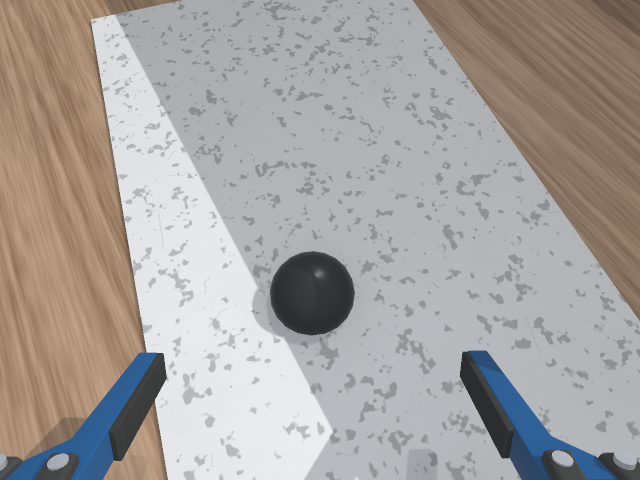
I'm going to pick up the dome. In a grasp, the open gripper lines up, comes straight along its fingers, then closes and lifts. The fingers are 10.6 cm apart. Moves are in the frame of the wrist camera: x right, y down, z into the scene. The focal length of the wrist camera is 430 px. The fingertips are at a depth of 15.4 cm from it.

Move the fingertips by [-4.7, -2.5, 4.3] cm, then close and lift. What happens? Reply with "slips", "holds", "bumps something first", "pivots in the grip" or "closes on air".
bumps something first

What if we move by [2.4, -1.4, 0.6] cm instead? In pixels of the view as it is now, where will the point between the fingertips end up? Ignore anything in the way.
[378, 321]
